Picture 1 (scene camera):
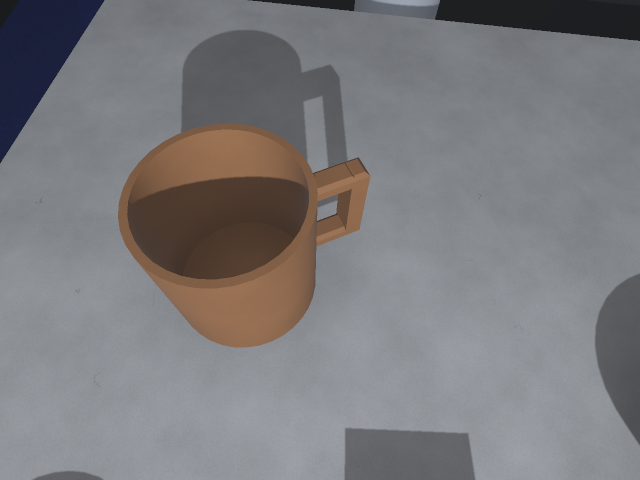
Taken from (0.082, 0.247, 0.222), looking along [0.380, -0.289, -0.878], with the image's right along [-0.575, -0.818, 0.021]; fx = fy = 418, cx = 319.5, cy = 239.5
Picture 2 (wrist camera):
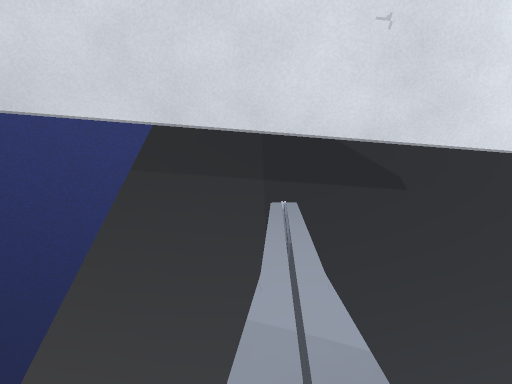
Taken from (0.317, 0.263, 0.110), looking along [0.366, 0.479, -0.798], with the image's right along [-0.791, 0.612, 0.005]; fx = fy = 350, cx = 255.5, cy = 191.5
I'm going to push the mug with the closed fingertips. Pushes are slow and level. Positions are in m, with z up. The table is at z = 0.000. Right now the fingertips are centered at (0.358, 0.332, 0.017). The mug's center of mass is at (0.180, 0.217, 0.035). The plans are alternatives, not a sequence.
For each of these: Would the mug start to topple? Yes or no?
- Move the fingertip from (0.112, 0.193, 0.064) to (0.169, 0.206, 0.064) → No
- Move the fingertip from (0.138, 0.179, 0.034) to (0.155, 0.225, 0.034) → No
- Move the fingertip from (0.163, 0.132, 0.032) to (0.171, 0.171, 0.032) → No
